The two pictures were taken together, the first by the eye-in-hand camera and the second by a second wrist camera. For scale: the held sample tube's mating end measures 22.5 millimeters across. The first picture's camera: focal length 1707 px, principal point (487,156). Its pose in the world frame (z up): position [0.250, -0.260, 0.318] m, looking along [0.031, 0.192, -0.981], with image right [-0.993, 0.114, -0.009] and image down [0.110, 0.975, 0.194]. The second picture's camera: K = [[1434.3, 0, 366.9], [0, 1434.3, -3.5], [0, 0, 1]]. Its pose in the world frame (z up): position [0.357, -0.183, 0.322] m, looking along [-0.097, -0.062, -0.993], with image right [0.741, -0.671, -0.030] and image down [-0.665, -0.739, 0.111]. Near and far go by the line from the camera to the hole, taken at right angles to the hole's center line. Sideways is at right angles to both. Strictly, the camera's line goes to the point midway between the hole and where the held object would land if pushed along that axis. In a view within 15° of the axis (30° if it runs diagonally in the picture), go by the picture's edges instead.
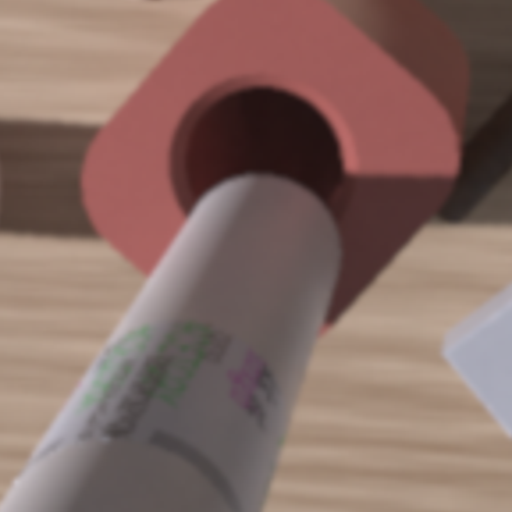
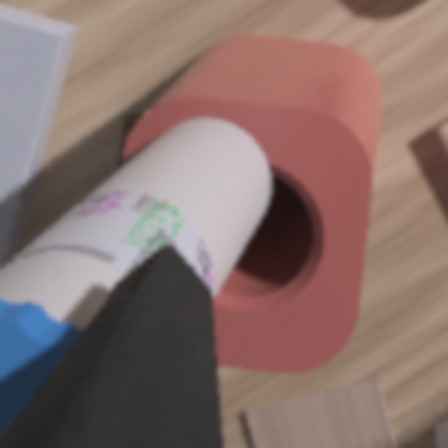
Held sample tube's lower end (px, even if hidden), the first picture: (263,249)
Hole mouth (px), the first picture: (262,167)
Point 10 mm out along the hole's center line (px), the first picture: (252,181)
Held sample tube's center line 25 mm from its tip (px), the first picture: (236,306)
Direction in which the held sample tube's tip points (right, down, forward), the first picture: [0.01, -0.24, 0.97]
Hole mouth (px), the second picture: (247,236)
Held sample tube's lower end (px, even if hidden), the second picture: (206,181)
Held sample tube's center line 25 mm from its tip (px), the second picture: (180,213)
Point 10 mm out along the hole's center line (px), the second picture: (240,252)
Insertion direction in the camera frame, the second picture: [0.03, -0.11, 0.99]
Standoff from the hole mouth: 0.6 mm
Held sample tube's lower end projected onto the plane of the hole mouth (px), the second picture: (207,180)
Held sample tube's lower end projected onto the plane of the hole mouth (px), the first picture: (263,248)

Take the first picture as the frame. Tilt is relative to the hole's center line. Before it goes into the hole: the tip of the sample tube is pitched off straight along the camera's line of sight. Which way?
Toward the lens

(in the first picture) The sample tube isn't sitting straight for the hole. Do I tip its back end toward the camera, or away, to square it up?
Toward

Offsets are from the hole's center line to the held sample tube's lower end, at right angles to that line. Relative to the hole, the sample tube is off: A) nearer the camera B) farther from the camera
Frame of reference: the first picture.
B

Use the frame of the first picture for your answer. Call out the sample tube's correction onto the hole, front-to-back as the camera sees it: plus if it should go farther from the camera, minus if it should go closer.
-10.3 mm
